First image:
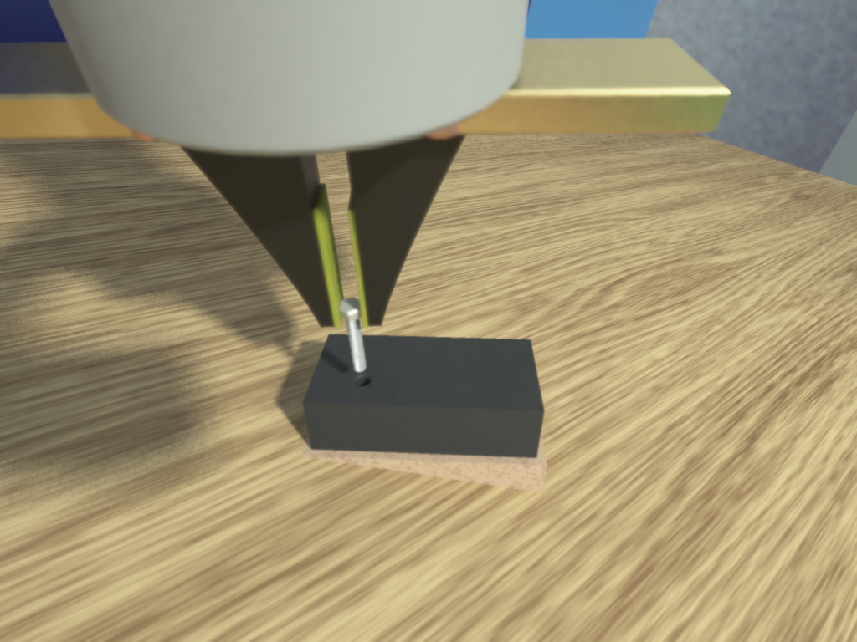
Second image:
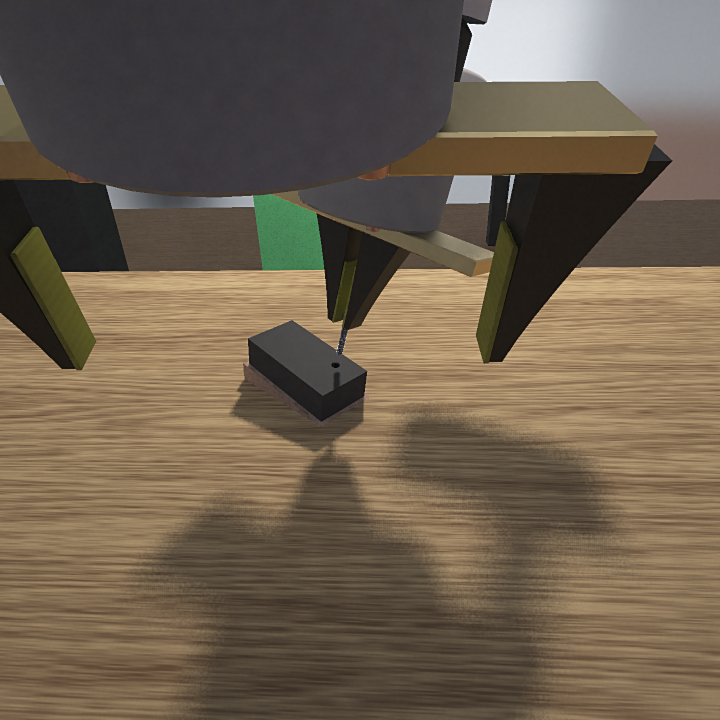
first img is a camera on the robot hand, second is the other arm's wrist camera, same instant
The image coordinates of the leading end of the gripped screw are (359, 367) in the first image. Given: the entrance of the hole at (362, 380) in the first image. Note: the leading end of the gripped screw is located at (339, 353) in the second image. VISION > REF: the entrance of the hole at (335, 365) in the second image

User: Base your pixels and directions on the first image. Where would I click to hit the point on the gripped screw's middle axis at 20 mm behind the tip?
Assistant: (350, 305)

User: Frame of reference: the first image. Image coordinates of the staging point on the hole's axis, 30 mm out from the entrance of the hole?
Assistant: (351, 271)

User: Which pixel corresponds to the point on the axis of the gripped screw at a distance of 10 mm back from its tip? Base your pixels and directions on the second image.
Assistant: (343, 334)

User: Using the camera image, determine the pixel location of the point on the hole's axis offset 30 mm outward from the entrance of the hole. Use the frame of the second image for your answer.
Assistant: (339, 310)

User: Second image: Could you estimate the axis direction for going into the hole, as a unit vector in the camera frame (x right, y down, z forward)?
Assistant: [-0.09, 0.80, 0.60]

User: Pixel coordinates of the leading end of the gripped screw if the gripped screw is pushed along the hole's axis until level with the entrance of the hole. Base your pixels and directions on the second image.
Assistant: (338, 363)

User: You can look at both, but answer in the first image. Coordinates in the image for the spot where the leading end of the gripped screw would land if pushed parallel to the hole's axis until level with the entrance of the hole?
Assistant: (361, 385)

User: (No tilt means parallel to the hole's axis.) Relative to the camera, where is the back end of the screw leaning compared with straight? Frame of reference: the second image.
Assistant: Away from the camera

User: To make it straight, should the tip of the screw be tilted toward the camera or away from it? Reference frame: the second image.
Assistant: The tip should be tilted 9° away from the camera.

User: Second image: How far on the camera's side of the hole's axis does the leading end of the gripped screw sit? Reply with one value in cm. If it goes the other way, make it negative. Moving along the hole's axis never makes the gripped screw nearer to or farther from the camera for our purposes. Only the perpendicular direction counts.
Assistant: -0.2

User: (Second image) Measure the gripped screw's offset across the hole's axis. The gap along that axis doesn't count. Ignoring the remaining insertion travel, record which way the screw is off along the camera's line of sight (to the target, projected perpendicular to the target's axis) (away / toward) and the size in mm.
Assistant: Away, 2 mm

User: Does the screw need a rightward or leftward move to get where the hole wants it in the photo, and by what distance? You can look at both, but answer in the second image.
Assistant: Leftward, 1 mm

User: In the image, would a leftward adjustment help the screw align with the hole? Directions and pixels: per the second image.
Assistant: Yes
